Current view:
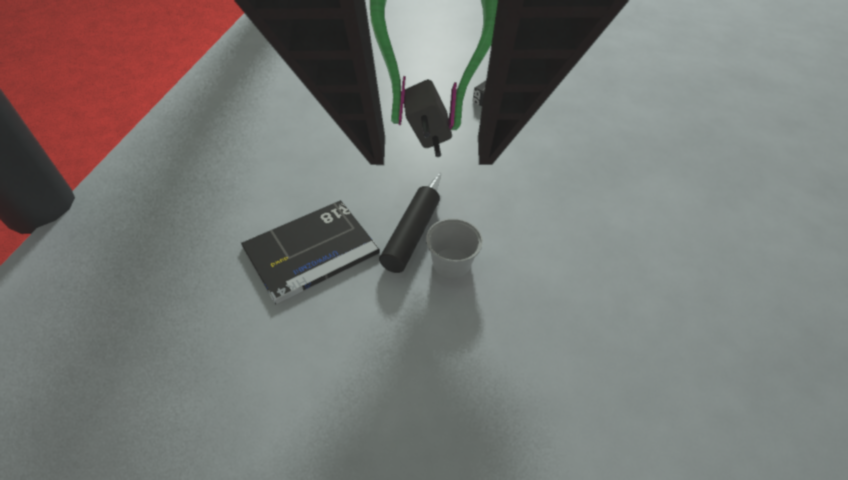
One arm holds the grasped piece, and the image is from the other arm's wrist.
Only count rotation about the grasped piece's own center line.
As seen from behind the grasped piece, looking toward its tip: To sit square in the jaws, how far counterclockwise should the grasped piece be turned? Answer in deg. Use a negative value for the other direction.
31
